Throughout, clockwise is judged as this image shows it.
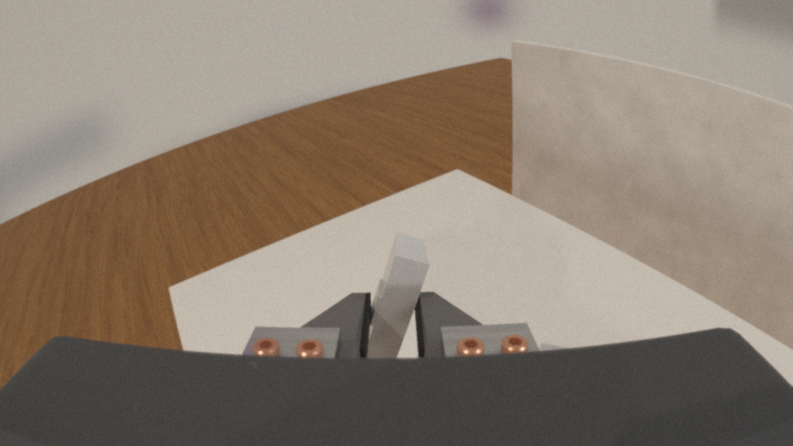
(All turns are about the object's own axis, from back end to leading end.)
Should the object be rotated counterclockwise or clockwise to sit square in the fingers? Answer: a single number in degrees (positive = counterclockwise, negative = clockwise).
+16.5

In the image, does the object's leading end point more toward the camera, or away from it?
Away
